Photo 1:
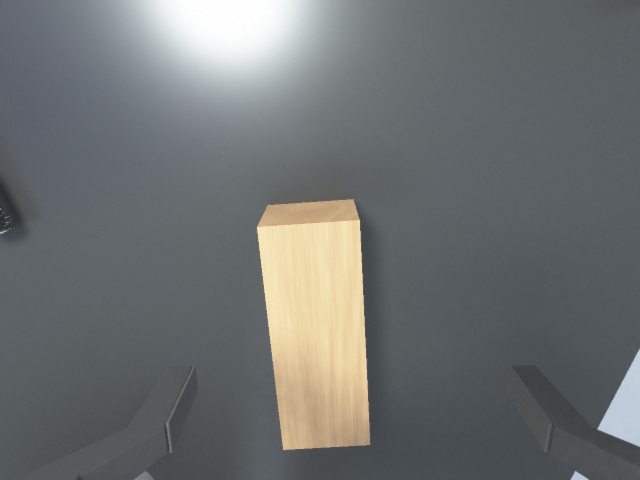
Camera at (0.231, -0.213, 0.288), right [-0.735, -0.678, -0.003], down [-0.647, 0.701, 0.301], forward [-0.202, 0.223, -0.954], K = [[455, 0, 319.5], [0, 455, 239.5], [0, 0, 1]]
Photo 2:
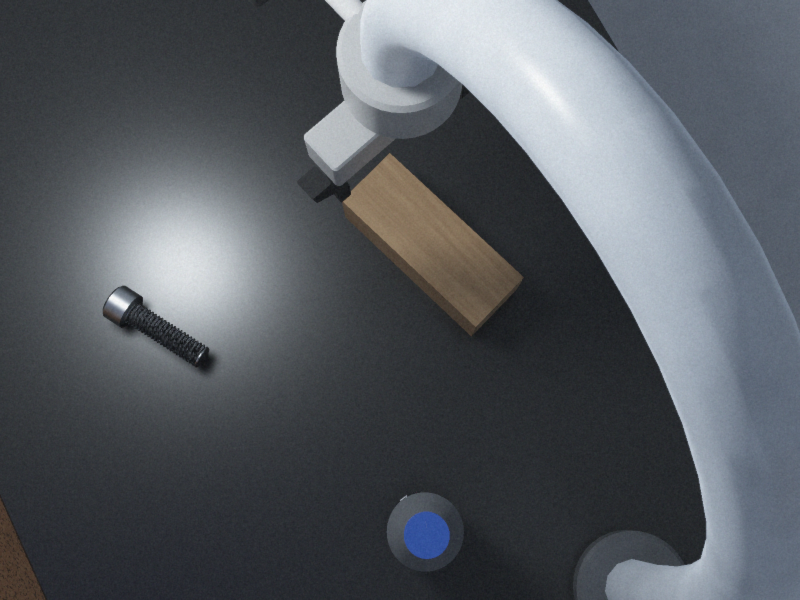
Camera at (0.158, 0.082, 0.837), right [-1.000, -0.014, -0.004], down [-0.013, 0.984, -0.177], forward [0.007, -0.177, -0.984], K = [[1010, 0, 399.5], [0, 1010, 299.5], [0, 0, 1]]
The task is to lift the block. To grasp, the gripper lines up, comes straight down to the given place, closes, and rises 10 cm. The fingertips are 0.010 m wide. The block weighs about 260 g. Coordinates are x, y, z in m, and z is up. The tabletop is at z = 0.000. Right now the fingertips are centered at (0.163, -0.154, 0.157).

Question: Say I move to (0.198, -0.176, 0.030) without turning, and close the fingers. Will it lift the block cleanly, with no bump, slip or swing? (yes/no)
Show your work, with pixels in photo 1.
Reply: Open fingertips: (228, 188) and (409, 187)
Their height above the table: 0.030 m
Way in: clear.
Between the pads: nothing. They close 0.008 m to the side of it.
Answer: no
